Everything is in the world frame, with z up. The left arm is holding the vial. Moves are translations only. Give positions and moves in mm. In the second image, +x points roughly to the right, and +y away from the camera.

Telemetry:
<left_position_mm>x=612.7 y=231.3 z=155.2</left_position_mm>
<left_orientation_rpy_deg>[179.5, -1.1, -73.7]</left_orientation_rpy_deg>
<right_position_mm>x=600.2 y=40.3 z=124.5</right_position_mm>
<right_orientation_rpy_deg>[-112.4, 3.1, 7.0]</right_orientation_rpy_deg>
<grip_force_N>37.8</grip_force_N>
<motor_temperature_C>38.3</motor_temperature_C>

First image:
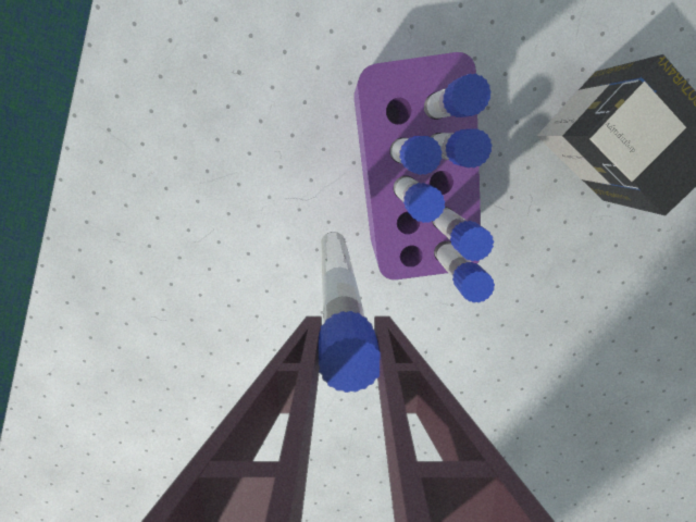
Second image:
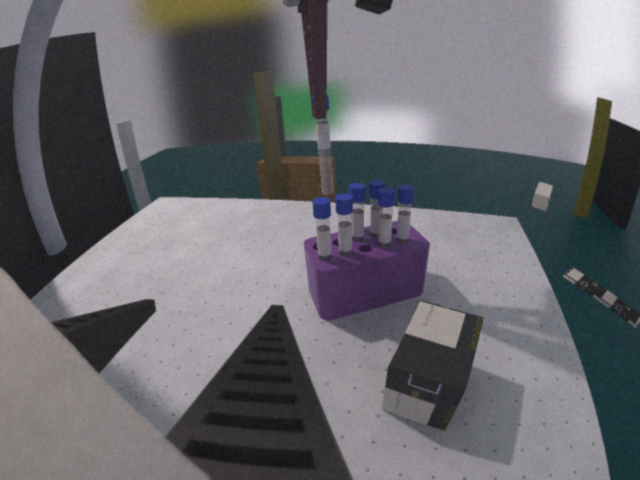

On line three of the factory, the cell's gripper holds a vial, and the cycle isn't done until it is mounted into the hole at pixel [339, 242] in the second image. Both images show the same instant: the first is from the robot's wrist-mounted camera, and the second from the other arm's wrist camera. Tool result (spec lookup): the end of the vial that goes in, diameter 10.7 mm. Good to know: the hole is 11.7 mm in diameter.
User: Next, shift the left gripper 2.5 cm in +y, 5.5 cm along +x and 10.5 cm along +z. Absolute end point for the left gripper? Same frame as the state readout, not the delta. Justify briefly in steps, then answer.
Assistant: Now at x=612.7 y=231.3 z=155.2
Move by x=55.0 y=25.0 z=105.0
x: 612.7 + 55.0 = 667.7
y: 231.3 + 25.0 = 256.3
z: 155.2 + 105.0 = 260.2
Answer: x=667.7 y=256.3 z=260.2

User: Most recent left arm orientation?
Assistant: [179.5, -1.1, -73.7]
